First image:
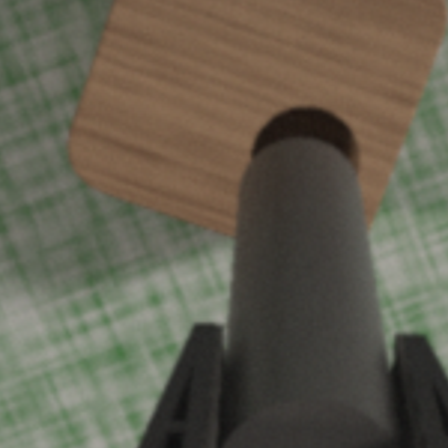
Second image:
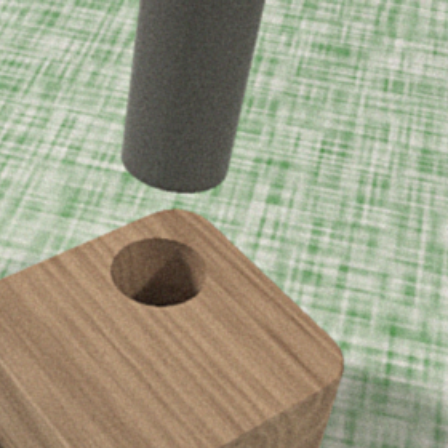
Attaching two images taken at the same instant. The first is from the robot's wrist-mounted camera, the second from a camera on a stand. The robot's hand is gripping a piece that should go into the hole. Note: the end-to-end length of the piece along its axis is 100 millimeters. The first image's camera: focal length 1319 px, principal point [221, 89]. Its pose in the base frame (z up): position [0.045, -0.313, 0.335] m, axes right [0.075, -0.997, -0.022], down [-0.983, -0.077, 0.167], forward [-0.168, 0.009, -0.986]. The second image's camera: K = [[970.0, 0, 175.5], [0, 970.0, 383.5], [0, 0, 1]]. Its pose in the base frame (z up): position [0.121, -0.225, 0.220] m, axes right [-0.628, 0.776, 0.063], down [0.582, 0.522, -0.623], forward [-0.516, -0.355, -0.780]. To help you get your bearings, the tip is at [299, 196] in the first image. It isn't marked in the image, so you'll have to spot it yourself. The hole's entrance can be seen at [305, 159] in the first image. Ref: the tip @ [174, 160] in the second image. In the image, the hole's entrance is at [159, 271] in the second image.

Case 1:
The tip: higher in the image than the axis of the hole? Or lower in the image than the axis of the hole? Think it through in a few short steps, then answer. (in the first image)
Tip at [299, 196], hole at [305, 159]
Gap along the axis ≈ 36.5 mm
Pushed straight in, it lands at [293, 156]
Its miss has a component of 3.7 px up in the image
Scale that way ≈ 4.38 px/mm
Offset = 3.7 / 4.38 = 0.8 mm
Answer: Higher
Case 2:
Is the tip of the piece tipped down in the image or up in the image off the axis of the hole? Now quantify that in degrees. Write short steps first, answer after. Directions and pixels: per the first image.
Tip at [299, 196]
50 mm back along its center line: [303, 308]
If it were straight, that would be at [310, 273]
The difference has a component of 34.9 px down in the image
At about 6.03 px/mm, that's 34.9 / 6.03 = 5.8 mm
Its tail end leans asin(5.8 / 50) = 7° that way, so its tip points up in the image
Answer: Up, 7°
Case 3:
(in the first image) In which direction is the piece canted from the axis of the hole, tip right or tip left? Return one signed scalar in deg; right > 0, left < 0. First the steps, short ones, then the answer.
Tip at [299, 196]
50 mm back along its center line: [303, 308]
If it were straight, that would be at [310, 273]
The difference has a component of 6.7 px left
At about 6.29 px/mm, that's 6.7 / 6.29 = 1.1 mm
Its tail end leans asin(1.1 / 50) = 1° that way, so its tip points right
Answer: +1
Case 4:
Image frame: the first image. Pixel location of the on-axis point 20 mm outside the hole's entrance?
[309, 180]
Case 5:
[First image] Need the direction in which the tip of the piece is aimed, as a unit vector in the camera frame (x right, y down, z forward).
[0.04, -0.28, 0.96]
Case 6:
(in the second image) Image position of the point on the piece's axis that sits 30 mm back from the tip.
[196, 33]
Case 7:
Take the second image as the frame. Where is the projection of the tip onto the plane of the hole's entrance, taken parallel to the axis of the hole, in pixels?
[165, 277]
